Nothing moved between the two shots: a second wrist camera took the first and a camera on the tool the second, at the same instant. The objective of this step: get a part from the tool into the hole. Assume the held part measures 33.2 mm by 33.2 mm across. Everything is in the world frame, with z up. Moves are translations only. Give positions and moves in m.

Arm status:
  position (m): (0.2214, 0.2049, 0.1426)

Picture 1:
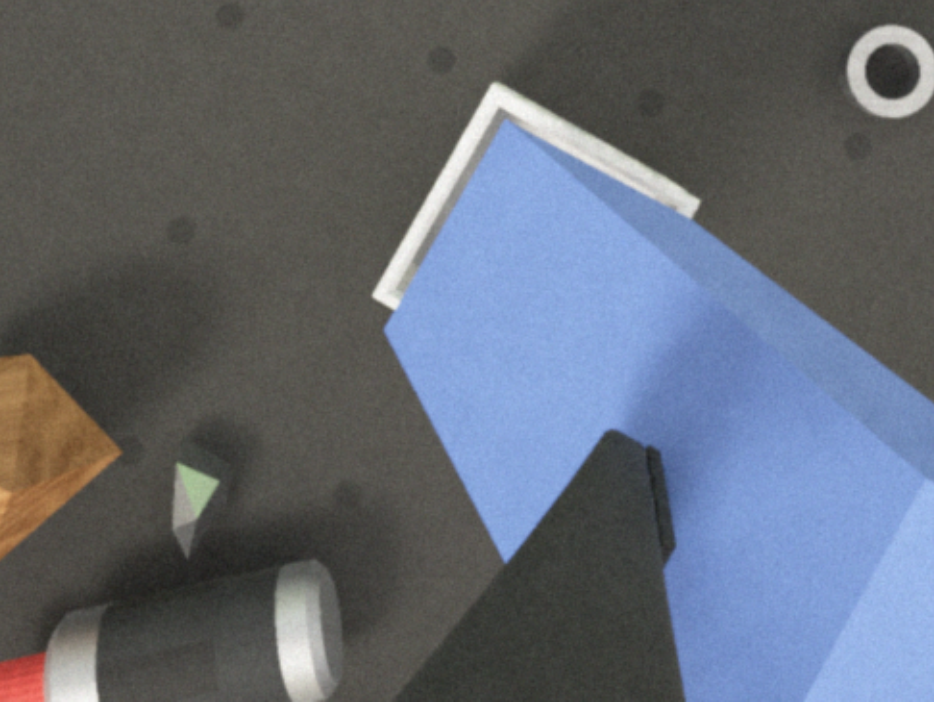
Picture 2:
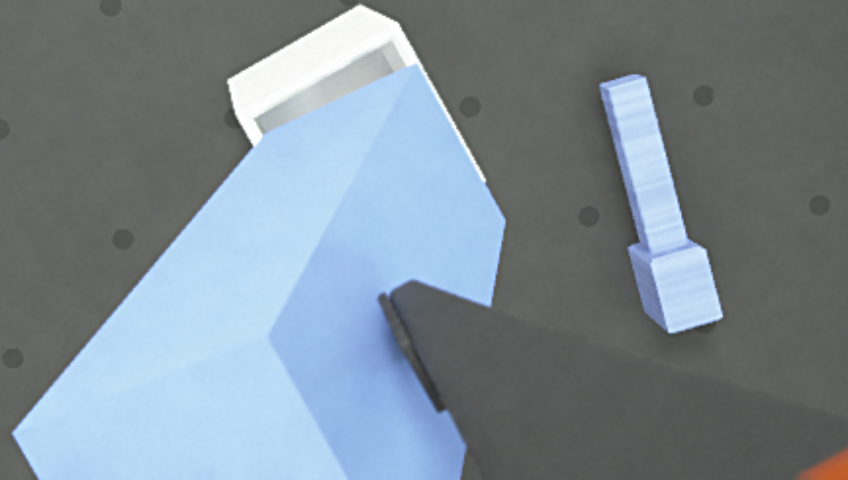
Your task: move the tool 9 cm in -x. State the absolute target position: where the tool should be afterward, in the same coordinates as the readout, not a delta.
(0.1314, 0.2049, 0.1426)
